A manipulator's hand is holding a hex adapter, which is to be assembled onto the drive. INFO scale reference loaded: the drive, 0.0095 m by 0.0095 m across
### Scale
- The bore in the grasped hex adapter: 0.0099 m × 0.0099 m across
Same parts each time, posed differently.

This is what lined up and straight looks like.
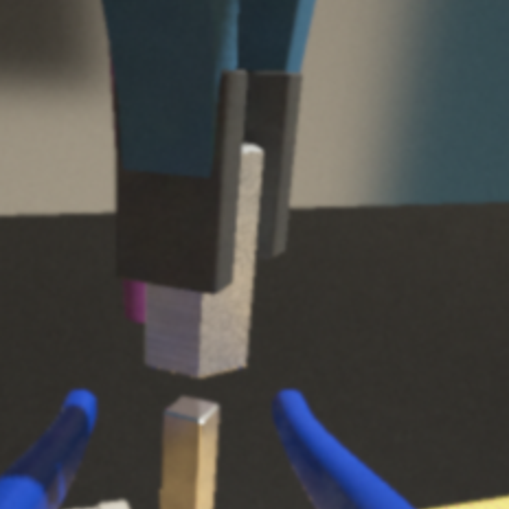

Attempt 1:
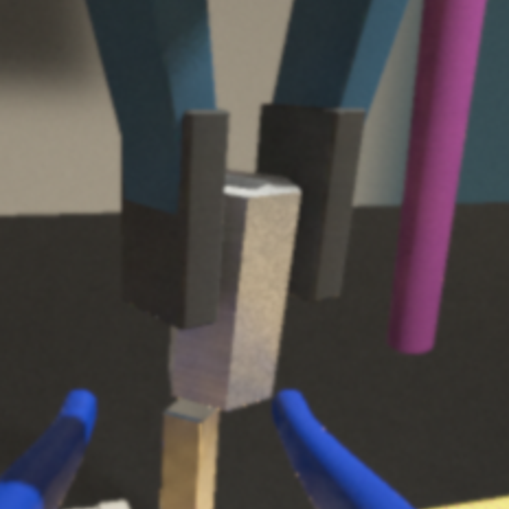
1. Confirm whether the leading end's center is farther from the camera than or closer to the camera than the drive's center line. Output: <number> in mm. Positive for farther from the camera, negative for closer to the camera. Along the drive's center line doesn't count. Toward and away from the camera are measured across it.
-2
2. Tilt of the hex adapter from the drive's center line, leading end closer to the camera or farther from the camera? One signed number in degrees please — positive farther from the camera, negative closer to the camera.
3.1
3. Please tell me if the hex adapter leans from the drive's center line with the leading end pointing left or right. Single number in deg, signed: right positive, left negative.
-1.7
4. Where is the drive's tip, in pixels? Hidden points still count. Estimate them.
(191, 407)

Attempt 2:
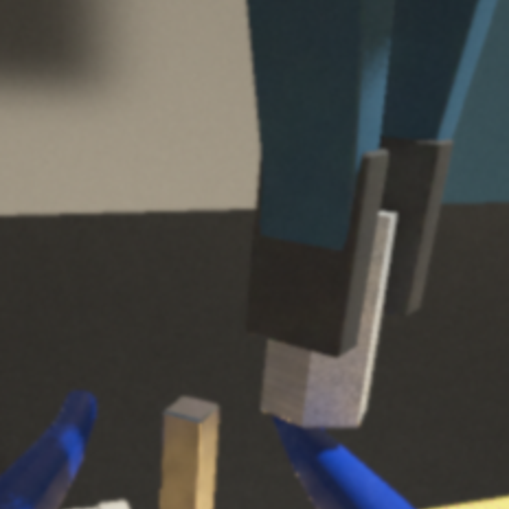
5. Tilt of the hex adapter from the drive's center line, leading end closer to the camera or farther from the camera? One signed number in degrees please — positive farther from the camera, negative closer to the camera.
-7.2
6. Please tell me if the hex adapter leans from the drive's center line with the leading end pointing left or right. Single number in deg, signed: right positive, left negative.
-0.5
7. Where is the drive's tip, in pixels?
(191, 407)

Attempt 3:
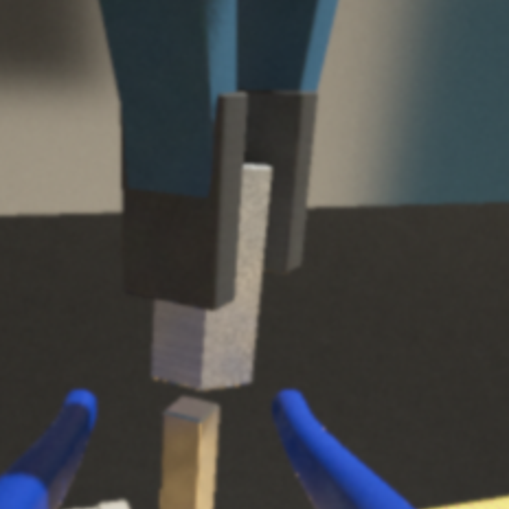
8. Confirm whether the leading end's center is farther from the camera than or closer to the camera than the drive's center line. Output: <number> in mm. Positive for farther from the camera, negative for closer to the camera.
-1
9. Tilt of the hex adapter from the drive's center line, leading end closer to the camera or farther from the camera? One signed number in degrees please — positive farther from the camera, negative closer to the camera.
-4.4
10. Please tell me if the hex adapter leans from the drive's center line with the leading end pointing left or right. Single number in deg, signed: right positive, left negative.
-1.0
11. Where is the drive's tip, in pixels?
(191, 407)

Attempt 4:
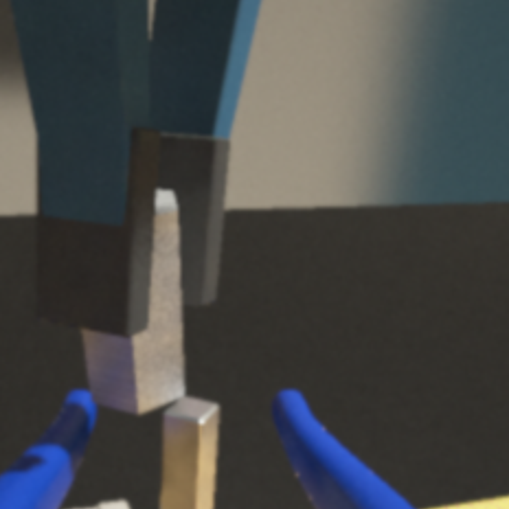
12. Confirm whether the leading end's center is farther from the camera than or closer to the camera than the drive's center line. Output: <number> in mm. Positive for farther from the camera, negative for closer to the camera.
6
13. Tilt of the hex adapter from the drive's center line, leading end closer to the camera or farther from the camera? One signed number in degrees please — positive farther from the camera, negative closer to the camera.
7.6
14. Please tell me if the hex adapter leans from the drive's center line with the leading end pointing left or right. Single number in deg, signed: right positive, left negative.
3.7
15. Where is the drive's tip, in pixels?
(191, 407)

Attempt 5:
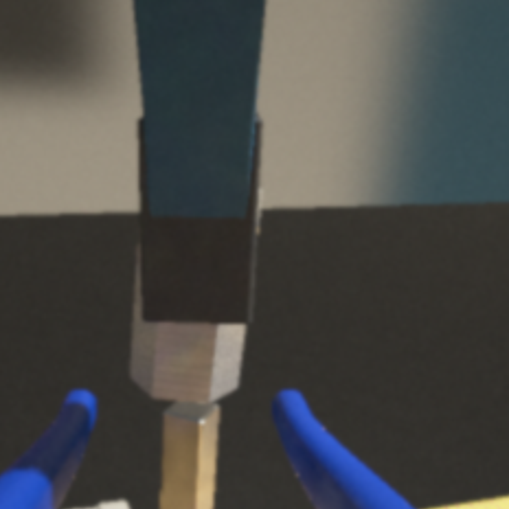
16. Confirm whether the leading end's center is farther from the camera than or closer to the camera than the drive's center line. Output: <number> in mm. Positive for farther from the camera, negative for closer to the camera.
1
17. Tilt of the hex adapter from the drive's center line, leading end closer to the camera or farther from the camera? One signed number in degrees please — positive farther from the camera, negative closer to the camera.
-2.5
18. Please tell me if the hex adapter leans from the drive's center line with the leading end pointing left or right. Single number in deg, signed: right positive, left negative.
-3.0
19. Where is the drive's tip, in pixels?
(191, 407)

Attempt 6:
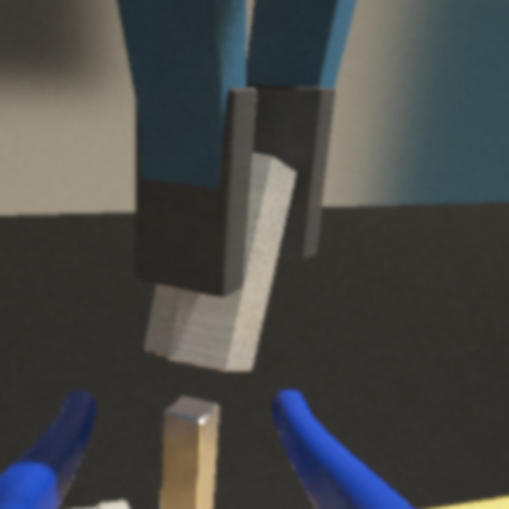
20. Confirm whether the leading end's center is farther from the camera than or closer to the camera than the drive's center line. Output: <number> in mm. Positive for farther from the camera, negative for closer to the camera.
1
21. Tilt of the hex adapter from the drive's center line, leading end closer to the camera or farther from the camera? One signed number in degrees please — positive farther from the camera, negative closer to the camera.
-16.8
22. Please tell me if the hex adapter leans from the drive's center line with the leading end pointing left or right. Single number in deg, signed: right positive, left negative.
-9.3
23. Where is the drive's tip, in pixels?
(191, 407)

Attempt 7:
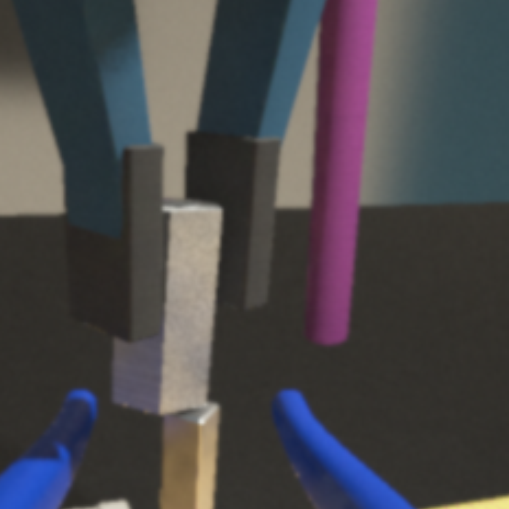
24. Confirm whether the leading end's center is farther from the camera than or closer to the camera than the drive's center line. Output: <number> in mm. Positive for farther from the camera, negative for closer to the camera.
4
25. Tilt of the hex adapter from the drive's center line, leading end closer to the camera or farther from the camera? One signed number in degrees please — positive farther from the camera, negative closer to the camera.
-3.4
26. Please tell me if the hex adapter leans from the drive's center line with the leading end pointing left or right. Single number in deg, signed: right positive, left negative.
-1.7
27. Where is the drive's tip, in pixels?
(191, 407)
